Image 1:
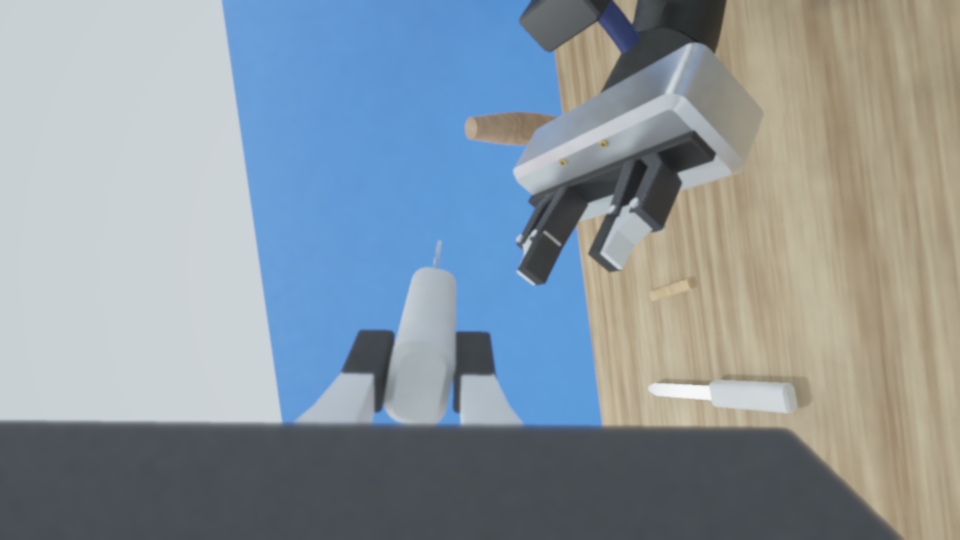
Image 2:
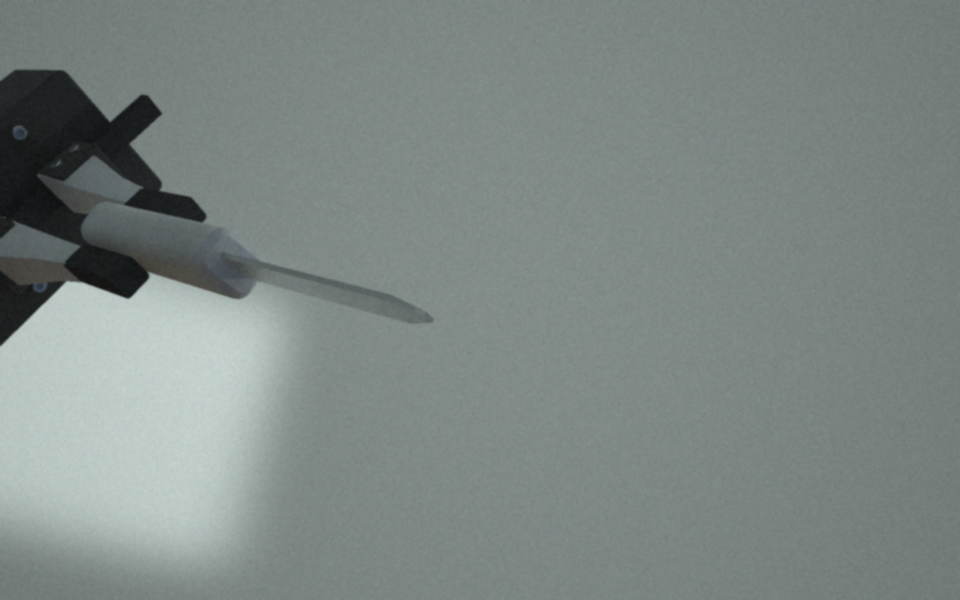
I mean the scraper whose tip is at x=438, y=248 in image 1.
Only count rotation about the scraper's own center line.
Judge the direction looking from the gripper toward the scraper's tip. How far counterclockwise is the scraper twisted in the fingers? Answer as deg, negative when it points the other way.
-10
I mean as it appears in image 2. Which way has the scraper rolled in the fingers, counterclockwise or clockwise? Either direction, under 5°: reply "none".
Counterclockwise
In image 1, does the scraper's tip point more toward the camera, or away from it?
Away
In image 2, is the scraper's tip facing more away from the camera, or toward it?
Toward
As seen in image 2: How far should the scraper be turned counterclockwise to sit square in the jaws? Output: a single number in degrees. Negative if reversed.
-10
